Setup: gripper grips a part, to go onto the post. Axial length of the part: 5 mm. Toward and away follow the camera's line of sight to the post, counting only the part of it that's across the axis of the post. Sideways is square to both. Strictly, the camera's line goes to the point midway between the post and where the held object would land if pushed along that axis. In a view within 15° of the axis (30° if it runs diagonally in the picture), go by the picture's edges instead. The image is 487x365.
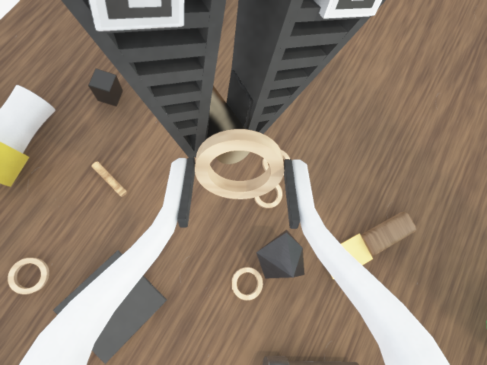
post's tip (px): (234, 148)
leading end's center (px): (239, 161)
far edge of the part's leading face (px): (253, 186)
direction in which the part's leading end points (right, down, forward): [0.00, -0.77, 0.63]
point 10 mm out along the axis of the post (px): (246, 167)
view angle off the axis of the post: 45.9°
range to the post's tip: 10.5 cm
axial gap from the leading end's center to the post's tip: 8 mm
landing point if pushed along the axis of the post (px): (230, 147)

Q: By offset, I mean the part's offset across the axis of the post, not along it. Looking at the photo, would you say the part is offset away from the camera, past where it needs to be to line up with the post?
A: No

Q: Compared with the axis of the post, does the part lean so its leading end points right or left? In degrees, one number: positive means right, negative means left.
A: +23.7
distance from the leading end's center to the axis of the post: 2 mm
